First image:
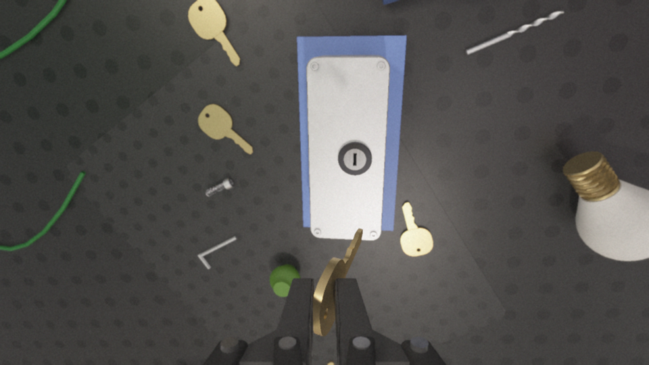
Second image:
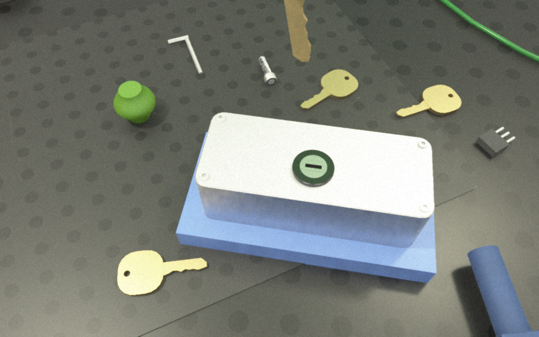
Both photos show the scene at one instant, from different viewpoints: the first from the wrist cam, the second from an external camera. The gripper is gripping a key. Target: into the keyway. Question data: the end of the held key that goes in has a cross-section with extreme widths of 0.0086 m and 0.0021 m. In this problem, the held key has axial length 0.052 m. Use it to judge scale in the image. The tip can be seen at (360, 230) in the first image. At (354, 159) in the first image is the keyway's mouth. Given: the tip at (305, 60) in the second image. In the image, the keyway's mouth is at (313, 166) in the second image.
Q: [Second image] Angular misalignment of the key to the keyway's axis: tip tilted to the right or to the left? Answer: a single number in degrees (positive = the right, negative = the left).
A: 13.3
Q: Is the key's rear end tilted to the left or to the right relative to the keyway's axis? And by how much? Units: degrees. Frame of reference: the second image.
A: left, 13.3°
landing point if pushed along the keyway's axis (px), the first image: (362, 173)
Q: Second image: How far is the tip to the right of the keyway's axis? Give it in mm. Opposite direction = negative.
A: -9
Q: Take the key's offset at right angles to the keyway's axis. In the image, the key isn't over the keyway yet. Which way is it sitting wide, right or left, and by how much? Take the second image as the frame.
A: Left, 9 mm
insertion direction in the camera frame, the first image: [0.11, -0.36, 0.93]
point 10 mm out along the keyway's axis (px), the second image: (315, 155)
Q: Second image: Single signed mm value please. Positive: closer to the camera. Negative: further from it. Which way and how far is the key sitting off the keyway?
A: 5
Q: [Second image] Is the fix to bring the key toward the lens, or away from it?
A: Away from the lens, 5 mm.
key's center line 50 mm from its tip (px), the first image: (318, 320)
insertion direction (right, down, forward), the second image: [0.00, 0.55, 0.84]
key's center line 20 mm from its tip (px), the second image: (298, 8)
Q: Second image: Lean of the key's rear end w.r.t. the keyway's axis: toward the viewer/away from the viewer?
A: away
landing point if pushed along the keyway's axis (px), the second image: (294, 172)
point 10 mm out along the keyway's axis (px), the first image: (354, 164)
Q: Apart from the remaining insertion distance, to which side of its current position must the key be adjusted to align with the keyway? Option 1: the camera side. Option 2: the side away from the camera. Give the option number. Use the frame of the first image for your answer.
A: 1
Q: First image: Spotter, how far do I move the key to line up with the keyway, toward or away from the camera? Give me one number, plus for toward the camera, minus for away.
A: +9 mm
